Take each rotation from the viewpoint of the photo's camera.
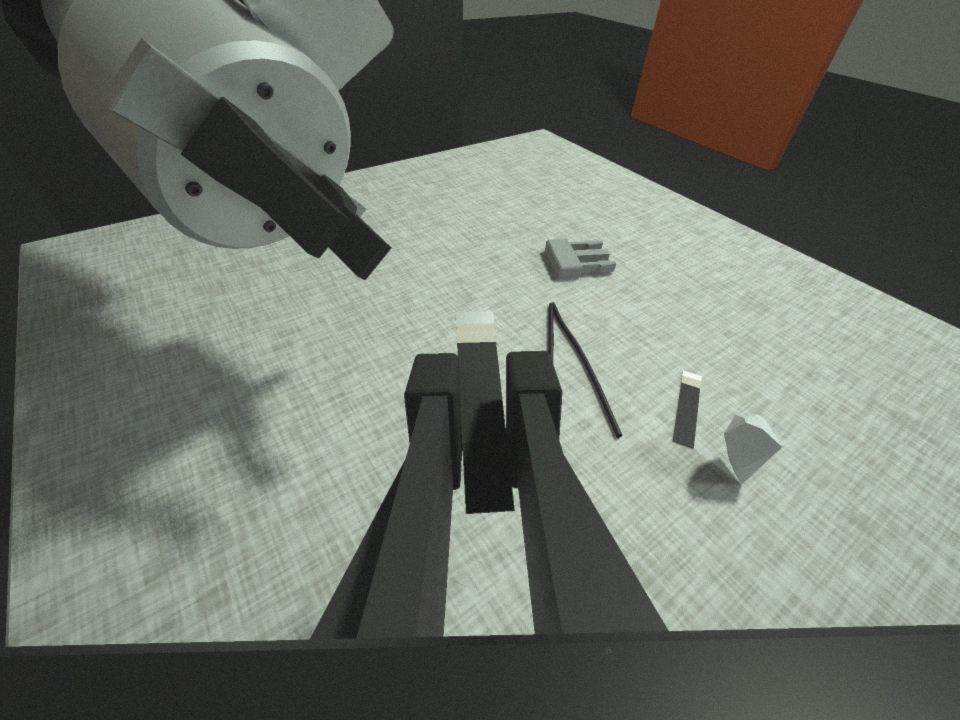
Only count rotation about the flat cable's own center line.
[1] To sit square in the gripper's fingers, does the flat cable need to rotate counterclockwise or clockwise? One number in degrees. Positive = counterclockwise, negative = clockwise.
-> 4
